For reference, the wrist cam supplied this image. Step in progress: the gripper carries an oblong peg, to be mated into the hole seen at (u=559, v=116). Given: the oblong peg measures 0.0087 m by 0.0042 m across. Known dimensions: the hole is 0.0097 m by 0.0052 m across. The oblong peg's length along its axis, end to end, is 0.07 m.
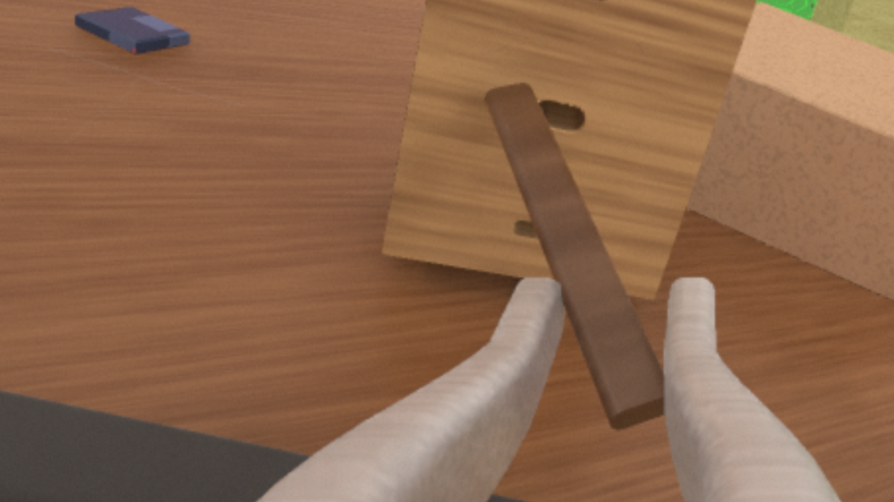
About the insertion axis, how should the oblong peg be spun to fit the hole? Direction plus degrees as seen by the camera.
CW 19°
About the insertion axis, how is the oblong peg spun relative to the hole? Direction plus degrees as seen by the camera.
CCW 19°
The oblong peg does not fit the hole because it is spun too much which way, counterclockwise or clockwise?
counterclockwise
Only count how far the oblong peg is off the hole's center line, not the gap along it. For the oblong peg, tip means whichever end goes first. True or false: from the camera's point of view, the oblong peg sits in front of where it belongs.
True
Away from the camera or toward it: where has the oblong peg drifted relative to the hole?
Toward it
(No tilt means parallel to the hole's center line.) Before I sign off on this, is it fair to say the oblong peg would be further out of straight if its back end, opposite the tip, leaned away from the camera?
Yes
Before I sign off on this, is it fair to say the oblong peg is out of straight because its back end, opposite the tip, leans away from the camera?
Yes
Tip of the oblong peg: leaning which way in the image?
Left
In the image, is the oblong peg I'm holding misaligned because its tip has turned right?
No
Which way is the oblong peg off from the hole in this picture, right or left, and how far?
Left, 9.3 mm
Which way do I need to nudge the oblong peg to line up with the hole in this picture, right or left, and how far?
Right, 9.3 mm
